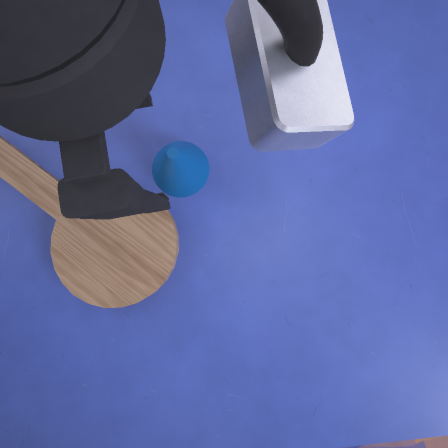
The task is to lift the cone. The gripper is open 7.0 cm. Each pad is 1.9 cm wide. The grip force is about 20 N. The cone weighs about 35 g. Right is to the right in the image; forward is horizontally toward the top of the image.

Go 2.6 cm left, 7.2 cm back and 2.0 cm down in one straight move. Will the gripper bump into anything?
No.
